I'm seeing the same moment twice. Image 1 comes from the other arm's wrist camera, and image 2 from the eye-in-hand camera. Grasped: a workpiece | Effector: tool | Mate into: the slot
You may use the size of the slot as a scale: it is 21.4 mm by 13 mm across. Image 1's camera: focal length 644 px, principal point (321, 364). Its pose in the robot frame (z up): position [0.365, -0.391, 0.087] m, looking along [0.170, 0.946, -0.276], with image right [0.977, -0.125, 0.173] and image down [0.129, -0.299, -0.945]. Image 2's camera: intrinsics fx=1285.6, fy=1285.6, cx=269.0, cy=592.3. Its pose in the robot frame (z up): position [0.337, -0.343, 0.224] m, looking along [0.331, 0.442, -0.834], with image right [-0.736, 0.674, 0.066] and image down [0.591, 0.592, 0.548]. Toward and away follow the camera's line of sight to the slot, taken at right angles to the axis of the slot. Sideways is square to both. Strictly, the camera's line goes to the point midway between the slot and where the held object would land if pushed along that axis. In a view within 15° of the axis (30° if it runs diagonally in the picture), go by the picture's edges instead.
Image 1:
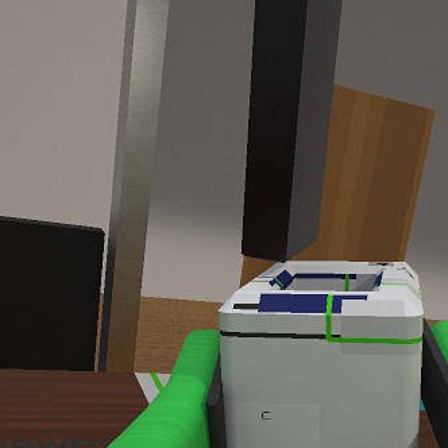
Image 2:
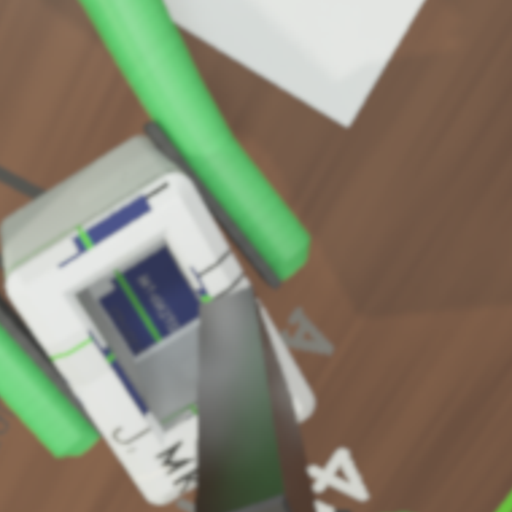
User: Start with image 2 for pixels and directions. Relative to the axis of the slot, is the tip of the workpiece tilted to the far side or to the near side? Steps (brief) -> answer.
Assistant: Tip at (247, 351)
50 mm back along its center line: (263, 494)
If it were straight, that would be at (355, 511)
The difference has a component of 57.7 px to the near side
At about 10.08 px/mm, that's 57.7 / 10.08 = 5.7 mm
Its rear end leans asin(5.7 / 50) = 7° that way, so its tip points to the far side
Answer: far side
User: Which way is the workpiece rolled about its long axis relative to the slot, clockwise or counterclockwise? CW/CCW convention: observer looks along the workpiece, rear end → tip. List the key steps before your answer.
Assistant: Across its tip, its midline runs from (221, 361) to (273, 342)
Matched to the slot, that would run from (223, 365) to (271, 338)
So it's rolled about 10° clockwise
Answer: clockwise
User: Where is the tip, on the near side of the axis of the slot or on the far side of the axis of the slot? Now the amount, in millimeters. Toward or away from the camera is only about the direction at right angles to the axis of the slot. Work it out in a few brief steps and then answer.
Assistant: Image 2: tip at (247, 351), slot at (166, 341)
Image 1: tip at (281, 249), slot at (328, 276)
Let g be the gap along the axis, d the offset away from image 2's camera, and s the offset to the right in image 2
s ≈ 7.9 mm
In image 2 it looks 5.5 mm out along the axis: 0.3 g + 0.95 d - 0.08 s = 5.5
In image 1 it looks 4.1 mm out along the axis: 0.99 g + 0.15 d + 0.02 s = 4.1
Solving: g = 3.2 mm, d = 5.5 mm
Answer: 5.5 mm to the far side
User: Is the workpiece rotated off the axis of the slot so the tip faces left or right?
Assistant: right
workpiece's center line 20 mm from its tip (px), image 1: (292, 108)
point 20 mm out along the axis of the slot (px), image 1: (328, 129)
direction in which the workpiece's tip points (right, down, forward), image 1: [-0.10, 0.91, 0.40]
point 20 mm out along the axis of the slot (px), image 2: (191, 391)
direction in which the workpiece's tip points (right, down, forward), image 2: [-0.04, -0.42, 0.91]
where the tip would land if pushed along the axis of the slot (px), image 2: (242, 344)
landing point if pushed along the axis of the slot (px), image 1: (281, 270)
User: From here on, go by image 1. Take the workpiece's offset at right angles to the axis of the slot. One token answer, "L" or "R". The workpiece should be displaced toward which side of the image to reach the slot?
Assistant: R
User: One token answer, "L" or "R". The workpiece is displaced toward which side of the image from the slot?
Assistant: L
